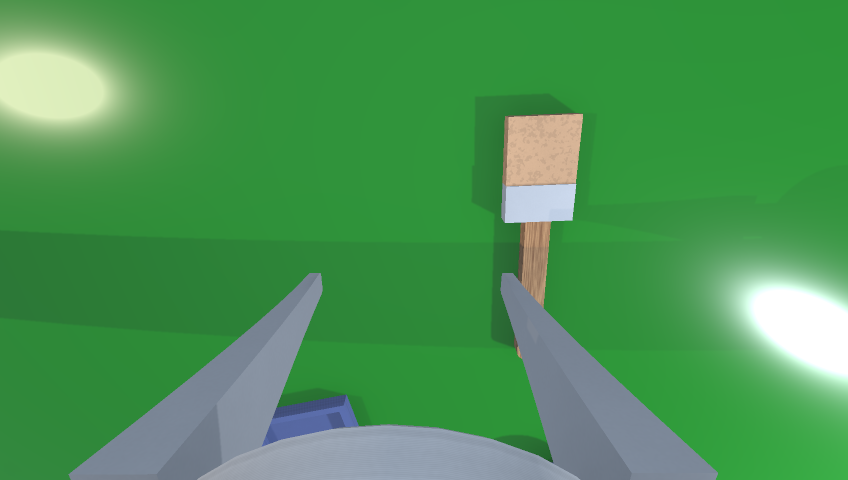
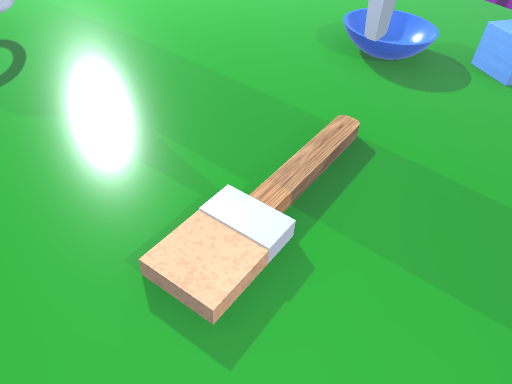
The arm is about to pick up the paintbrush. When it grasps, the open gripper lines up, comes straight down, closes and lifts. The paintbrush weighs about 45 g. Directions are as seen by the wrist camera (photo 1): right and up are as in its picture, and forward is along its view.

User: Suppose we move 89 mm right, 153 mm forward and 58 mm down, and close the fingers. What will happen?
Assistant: It's held firmly, and lifts cleanly.

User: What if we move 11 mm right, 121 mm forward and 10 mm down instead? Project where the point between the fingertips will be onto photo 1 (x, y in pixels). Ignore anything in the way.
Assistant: (432, 276)

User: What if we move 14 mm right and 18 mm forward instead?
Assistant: (443, 277)

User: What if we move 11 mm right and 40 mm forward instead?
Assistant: (435, 272)

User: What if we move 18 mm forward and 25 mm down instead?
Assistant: (412, 332)
